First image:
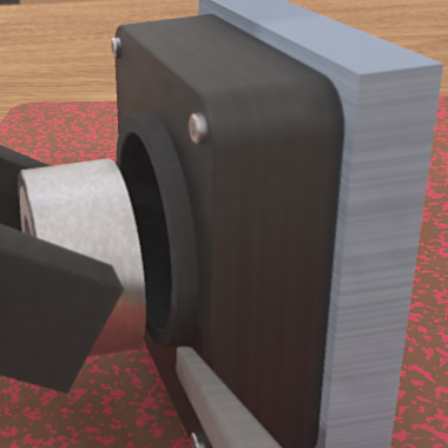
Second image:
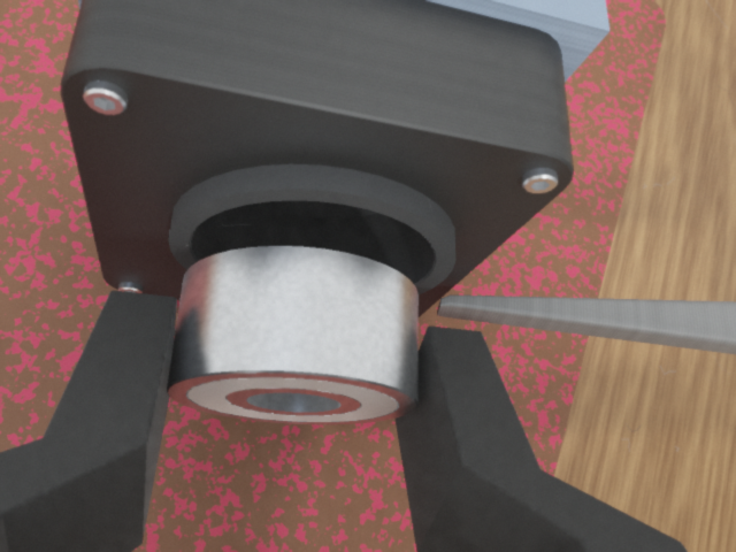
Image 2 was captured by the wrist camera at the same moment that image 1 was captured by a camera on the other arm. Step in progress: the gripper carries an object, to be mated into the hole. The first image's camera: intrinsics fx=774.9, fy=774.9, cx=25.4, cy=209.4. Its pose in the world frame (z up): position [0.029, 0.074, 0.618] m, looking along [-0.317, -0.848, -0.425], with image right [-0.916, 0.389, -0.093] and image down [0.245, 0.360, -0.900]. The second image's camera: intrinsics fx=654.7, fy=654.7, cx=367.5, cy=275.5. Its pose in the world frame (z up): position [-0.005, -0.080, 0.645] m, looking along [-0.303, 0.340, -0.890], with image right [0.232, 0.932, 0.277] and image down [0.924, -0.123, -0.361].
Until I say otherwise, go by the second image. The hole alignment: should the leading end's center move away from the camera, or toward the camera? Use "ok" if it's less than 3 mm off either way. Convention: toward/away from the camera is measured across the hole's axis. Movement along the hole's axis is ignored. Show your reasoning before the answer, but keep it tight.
The second image: leading end at (302, 295), hole at (313, 260)
The first image: leading end at (120, 253), hole at (142, 231)
Let g be the gap along the axis, d the offset away from the second image's camera, and s the offset to the right in the second image
s ≈ -1.6 mm
In the second image it looks 6.2 mm out along the axis: 0.92 g + 0.4 d = 6.2
In the first image it looks 4.0 mm across the axis (down is positive): 0.95 d + 0.31 s = 4.0
Solving: g = 4.7 mm, d = 4.7 mm
=> toward
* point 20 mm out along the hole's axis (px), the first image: (47, 244)
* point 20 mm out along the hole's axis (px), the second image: (305, 375)
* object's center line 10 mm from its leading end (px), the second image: (297, 351)
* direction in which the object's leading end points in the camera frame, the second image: [0.03, -0.92, 0.38]
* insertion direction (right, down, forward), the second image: [0.03, -0.92, 0.38]
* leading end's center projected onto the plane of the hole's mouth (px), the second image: (304, 270)
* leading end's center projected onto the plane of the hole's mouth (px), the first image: (142, 250)
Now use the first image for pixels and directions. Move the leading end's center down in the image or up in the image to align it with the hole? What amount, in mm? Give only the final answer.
4.0 mm up
